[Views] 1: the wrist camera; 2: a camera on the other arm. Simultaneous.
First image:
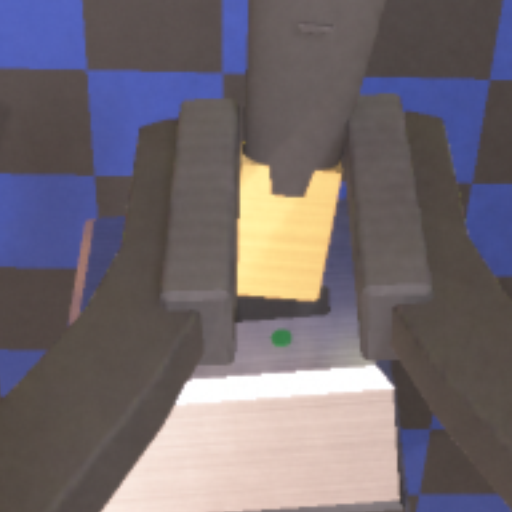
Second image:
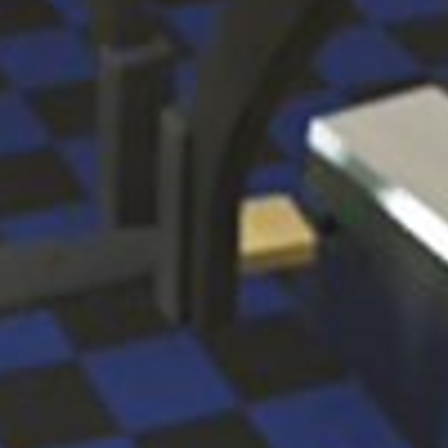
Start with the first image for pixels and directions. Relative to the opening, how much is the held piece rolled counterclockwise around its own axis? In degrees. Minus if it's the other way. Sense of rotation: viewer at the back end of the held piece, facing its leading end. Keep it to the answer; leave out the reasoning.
0
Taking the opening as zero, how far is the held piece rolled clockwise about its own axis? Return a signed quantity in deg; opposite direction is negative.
0
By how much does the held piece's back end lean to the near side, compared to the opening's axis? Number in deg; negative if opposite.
0
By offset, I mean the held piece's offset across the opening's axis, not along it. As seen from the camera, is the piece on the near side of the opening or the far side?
near
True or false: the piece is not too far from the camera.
True
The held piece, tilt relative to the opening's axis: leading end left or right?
left
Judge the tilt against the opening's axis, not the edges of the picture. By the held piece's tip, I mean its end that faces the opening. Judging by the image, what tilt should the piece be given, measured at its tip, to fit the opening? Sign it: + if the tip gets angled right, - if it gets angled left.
12°
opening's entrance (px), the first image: (280, 303)
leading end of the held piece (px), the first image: (271, 286)
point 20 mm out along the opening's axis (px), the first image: (259, 144)
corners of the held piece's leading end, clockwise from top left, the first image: (227, 271), (314, 278), (315, 300), (227, 293)
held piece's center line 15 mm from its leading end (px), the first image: (291, 156)
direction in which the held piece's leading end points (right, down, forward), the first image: [-0.13, 0.79, 0.60]
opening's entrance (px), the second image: (345, 246)
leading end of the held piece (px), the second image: (299, 228)
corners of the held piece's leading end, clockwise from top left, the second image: (286, 196), (315, 238), (312, 260), (284, 218)
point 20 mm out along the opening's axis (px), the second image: (198, 293)
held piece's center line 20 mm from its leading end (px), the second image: (129, 257)
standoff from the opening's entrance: 7.3 mm
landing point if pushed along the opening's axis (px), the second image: (352, 211)
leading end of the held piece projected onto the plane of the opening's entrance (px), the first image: (279, 340)
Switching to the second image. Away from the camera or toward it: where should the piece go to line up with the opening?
Away from it
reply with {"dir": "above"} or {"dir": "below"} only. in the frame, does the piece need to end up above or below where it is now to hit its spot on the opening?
{"dir": "below"}
